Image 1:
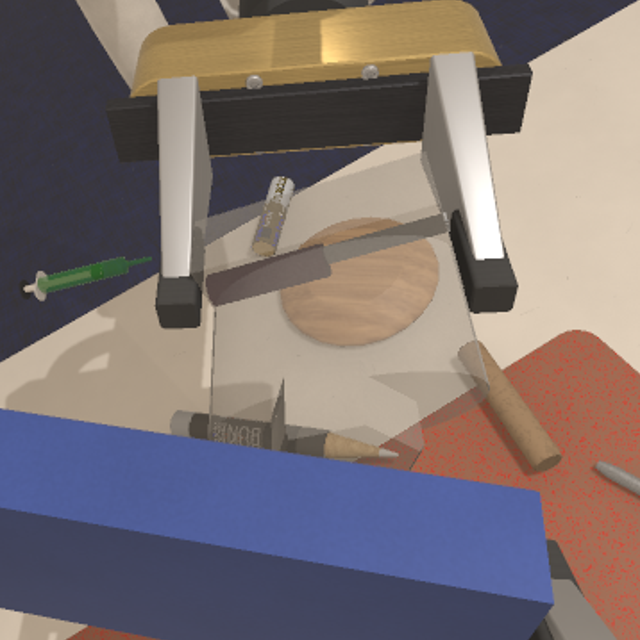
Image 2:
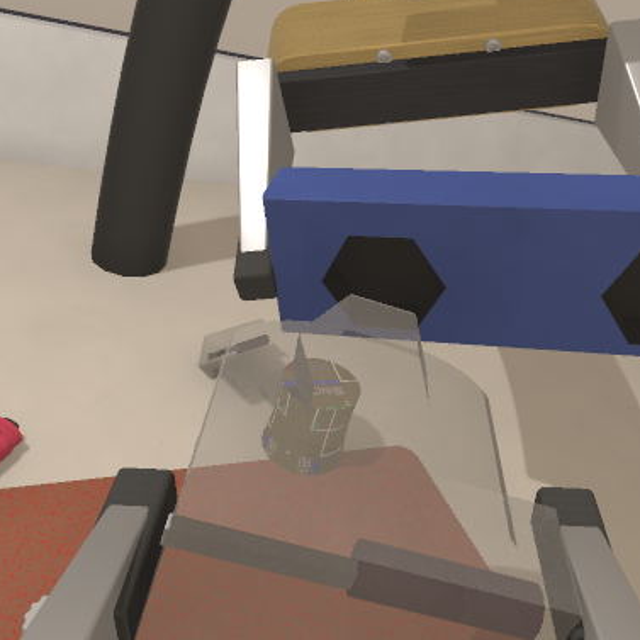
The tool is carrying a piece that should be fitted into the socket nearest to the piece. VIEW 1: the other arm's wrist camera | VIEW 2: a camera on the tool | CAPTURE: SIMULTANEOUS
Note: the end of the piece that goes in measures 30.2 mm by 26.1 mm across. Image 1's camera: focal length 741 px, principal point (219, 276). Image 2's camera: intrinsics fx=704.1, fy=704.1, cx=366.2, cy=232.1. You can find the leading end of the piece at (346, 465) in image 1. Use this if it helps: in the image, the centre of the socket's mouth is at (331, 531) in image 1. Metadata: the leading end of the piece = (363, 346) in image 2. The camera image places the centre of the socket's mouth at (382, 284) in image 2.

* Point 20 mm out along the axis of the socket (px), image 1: (340, 433)
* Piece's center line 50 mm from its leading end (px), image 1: (327, 277)
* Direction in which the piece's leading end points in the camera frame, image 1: [-0.03, 0.72, -0.69]
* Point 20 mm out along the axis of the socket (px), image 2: (368, 335)
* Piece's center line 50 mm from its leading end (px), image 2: (355, 534)
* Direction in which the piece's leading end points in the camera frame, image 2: [0.02, -0.47, 0.88]
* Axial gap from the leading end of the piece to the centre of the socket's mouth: 16.9 mm
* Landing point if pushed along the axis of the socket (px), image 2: (375, 303)
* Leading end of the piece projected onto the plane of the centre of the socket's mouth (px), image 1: (339, 548)
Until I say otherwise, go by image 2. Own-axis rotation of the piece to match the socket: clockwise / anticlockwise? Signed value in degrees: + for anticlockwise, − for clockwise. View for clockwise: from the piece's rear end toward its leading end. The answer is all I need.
+22
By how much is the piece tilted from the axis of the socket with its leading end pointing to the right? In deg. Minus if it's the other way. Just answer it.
-8
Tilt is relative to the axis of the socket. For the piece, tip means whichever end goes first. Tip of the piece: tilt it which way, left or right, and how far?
8° to the right
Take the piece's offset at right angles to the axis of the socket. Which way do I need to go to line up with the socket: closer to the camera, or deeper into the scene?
Closer to the camera.
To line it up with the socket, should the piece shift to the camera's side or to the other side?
the camera's side
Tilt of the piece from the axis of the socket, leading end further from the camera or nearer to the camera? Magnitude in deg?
Further, 4 degrees
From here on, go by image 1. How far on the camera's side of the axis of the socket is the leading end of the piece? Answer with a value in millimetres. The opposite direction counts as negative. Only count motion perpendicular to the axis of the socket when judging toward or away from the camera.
-5.8
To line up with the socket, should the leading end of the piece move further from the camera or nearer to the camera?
Nearer
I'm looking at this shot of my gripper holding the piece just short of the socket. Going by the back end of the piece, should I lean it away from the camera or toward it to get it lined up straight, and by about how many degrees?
Away from the camera, 2°
